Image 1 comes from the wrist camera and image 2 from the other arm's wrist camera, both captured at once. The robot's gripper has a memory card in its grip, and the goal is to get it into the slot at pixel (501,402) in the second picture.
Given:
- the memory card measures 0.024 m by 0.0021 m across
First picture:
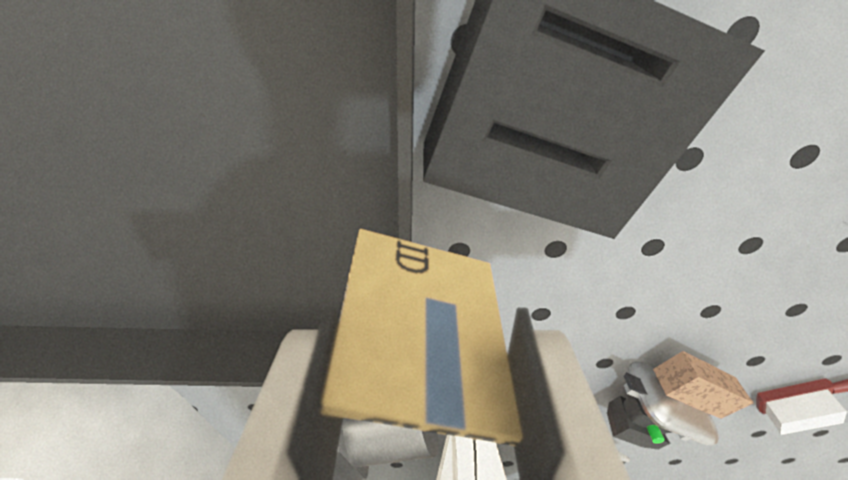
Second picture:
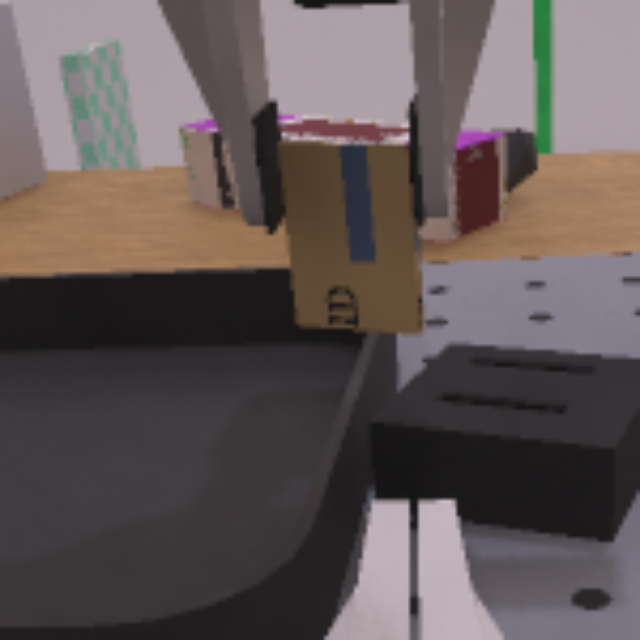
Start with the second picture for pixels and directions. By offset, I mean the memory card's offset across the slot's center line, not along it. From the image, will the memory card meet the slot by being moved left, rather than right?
No
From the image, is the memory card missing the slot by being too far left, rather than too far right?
Yes
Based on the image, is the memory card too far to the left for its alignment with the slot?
Yes
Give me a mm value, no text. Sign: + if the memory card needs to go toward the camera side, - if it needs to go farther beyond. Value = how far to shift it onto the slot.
-8.1
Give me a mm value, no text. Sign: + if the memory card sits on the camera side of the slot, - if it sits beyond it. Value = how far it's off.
8.1
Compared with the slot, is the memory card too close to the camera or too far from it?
Too close
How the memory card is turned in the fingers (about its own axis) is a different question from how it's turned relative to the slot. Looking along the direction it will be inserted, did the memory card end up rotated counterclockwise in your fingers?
No
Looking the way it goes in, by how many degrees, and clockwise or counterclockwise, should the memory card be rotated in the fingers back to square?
It should be rotated 19° counterclockwise back to square.
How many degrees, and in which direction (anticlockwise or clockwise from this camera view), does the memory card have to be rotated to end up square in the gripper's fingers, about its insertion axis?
19°, anticlockwise
